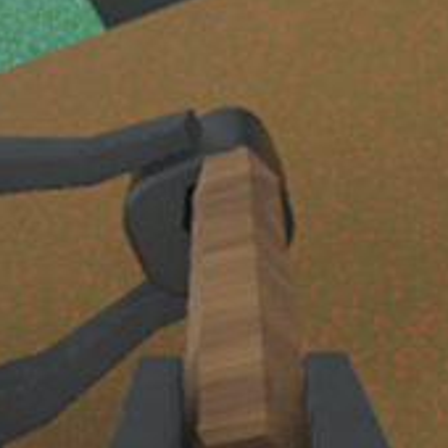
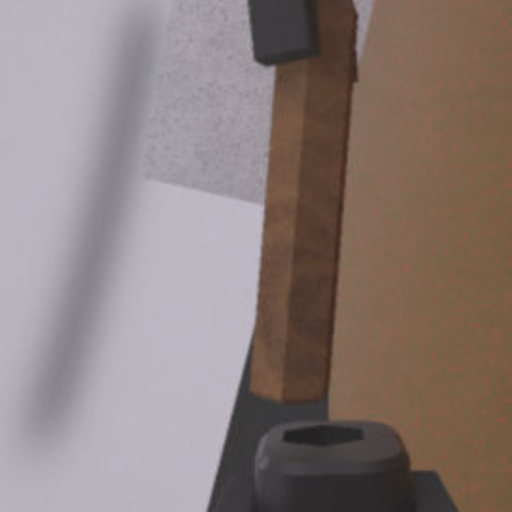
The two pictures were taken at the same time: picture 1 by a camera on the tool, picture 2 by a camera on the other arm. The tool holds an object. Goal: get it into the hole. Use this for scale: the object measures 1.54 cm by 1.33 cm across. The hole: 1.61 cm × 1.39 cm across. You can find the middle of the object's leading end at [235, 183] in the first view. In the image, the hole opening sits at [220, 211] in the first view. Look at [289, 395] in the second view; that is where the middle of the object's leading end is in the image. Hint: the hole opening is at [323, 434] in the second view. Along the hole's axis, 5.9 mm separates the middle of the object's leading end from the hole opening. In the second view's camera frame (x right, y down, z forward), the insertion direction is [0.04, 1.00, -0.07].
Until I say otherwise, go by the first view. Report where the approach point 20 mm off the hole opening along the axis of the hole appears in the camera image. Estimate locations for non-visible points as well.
[220, 254]
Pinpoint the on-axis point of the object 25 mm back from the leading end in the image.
[238, 255]
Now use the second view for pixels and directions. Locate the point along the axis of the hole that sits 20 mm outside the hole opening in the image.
[318, 319]
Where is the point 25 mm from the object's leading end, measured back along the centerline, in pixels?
[300, 259]
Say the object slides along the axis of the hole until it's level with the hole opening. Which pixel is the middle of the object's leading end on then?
[291, 428]
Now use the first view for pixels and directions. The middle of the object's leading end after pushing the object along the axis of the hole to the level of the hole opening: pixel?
[235, 172]
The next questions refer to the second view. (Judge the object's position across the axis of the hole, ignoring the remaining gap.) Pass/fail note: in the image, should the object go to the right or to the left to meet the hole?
To the right
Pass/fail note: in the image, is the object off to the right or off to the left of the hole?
Off to the left
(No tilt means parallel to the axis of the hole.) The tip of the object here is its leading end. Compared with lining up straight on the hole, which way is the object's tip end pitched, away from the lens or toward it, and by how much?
Away from the lens, 3°
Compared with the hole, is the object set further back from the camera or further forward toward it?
Further back
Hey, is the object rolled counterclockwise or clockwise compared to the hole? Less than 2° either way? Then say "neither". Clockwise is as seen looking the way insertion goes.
clockwise
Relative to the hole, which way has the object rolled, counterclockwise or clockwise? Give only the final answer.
clockwise
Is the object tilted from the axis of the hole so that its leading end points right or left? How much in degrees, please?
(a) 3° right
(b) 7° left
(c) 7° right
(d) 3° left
b
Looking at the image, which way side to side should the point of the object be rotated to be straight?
Right
